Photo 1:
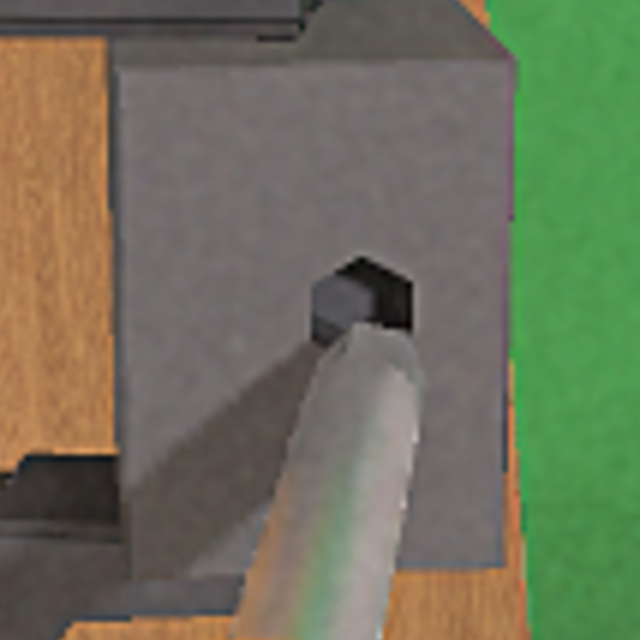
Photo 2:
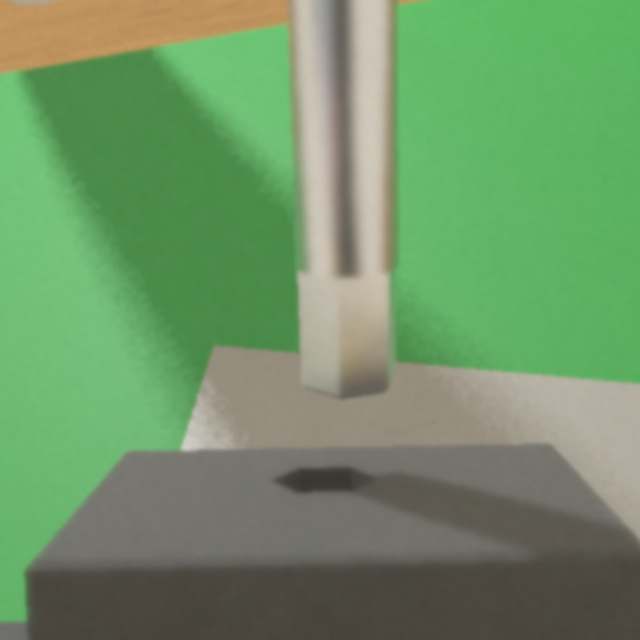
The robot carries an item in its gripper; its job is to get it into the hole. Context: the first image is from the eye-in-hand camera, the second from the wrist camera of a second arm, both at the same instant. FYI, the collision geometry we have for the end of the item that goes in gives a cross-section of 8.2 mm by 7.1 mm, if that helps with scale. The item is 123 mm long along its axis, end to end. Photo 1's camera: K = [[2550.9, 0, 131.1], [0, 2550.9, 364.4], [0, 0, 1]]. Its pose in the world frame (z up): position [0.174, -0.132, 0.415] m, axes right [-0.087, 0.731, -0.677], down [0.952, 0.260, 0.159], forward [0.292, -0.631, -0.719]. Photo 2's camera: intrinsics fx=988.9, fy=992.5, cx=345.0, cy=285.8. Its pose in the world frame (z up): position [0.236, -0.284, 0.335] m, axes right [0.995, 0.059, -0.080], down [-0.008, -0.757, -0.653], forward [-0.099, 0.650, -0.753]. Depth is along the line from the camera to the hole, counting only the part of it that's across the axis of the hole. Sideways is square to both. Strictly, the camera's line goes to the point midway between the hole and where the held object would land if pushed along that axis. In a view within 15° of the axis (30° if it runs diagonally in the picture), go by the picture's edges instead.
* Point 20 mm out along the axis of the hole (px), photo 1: [396, 392]
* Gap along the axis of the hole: 8 mm
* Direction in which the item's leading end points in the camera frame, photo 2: [0.02, 0.96, 0.27]
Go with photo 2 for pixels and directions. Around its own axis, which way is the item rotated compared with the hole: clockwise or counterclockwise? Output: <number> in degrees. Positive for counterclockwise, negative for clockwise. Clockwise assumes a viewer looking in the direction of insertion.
18.8
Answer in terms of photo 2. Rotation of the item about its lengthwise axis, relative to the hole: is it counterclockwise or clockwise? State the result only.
Counterclockwise
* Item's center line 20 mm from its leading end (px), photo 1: [350, 459]
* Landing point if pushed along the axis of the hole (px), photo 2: [351, 479]
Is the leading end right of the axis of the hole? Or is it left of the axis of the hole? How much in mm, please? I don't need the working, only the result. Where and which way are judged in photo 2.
2 mm right
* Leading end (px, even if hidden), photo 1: [373, 370]
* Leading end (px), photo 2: [349, 383]
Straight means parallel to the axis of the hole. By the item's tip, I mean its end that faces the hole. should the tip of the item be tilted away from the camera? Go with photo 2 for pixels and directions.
no
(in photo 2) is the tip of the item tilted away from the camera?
yes
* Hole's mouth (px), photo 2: [324, 479]
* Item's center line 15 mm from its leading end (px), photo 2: [346, 202]
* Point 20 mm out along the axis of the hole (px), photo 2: [320, 236]
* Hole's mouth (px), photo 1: [362, 311]
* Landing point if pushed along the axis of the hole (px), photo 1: [360, 339]
